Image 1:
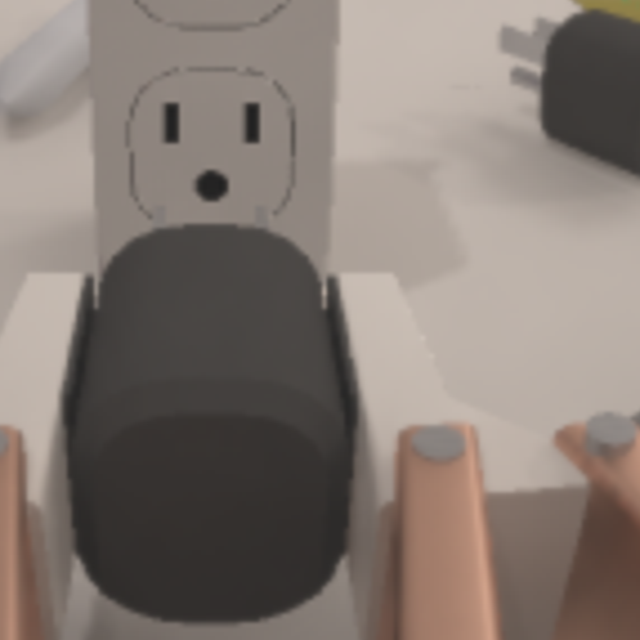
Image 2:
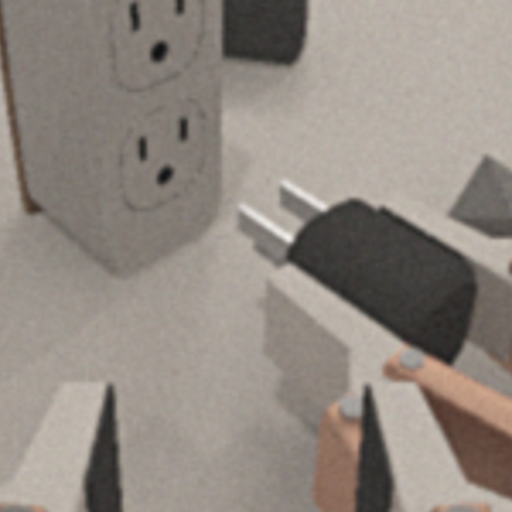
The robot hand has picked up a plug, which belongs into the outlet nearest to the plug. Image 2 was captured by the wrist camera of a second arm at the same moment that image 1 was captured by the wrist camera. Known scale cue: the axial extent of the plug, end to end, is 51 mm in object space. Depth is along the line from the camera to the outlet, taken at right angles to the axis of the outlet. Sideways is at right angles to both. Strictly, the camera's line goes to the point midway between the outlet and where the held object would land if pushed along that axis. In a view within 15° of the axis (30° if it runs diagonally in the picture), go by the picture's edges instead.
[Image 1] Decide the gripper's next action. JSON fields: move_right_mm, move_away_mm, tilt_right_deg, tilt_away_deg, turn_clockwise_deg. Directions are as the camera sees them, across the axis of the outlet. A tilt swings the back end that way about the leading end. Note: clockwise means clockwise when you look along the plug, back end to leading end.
{"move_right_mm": 0.2, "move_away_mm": 0.1, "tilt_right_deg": 0, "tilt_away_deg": 0, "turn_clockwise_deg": 0}
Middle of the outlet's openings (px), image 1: (211, 152)
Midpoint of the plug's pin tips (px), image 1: (210, 259)
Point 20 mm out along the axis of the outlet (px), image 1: (211, 209)
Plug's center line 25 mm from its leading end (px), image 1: (210, 369)
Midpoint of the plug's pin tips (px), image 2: (260, 222)
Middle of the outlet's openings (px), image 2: (164, 156)
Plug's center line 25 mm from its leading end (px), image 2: (342, 278)
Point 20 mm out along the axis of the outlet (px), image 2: (217, 192)
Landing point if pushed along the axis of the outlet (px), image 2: (163, 156)
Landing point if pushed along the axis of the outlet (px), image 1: (210, 152)
